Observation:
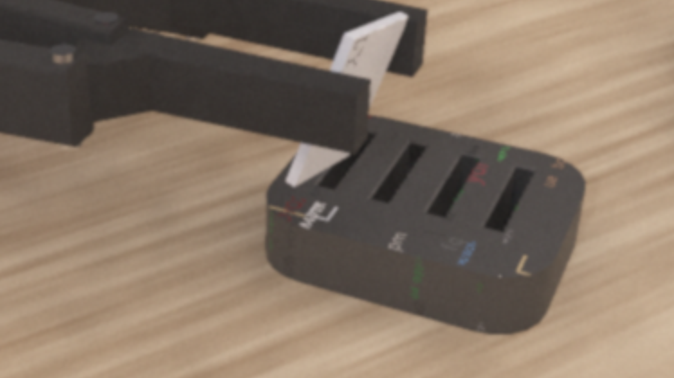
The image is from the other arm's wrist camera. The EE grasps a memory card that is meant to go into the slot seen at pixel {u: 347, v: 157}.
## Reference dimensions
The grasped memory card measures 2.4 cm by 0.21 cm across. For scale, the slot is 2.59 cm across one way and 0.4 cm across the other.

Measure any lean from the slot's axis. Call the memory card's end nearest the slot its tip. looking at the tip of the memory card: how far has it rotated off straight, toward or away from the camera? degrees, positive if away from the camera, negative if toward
-5°
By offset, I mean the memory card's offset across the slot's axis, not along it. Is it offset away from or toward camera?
Toward
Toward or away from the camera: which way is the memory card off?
Toward the camera
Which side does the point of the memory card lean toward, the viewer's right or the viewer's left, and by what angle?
The viewer's left, 18°
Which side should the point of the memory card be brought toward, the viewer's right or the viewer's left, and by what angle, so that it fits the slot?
The viewer's right, 18°
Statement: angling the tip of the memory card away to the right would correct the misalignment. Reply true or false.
true
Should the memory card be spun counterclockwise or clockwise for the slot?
Counterclockwise
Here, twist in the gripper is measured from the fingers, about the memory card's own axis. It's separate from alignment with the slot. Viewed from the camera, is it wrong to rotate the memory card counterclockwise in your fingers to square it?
No
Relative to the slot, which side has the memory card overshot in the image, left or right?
Left
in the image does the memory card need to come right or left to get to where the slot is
right
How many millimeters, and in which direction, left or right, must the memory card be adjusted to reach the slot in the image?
5.8 mm, right
